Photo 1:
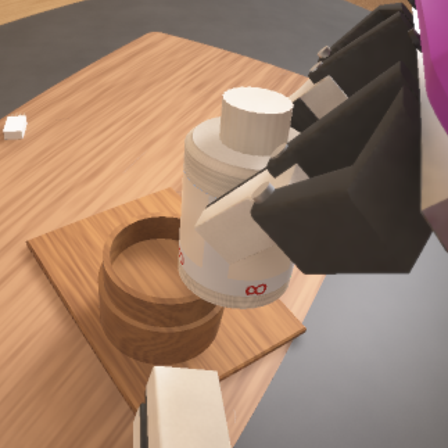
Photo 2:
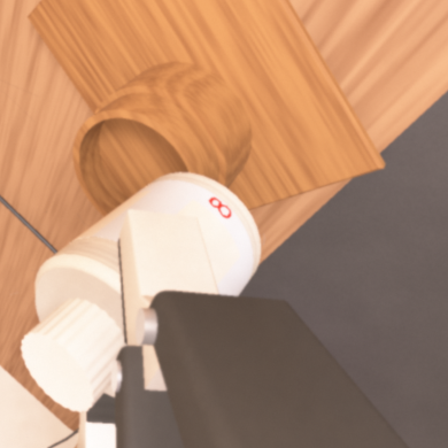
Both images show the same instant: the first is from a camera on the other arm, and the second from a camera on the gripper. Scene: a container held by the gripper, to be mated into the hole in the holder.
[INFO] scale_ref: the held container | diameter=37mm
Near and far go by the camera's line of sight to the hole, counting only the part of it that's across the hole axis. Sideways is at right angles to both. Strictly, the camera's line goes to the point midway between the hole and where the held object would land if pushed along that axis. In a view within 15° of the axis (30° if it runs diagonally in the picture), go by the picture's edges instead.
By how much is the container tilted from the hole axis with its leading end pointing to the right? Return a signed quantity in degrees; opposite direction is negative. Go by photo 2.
5

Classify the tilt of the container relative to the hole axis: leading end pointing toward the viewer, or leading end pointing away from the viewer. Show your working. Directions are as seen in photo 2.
If it were straight, the container would be seen about 44° from end-on
It's seen about 40° from end-on
Its tail end leans 44 - 40 = 4° toward the viewer, so its leading end points away from the viewer
So: Away
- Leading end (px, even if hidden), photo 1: [233, 272]
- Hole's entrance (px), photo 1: [166, 254]
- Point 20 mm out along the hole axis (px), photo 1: [170, 210]
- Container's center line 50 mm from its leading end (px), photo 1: [253, 133]
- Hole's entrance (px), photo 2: [132, 178]
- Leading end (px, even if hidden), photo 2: [196, 231]
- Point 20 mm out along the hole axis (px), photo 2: [94, 214]
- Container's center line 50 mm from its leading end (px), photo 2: [86, 341]
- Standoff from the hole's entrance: 3.9 mm
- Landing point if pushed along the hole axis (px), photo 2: [202, 223]
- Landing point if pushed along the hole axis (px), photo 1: [231, 280]
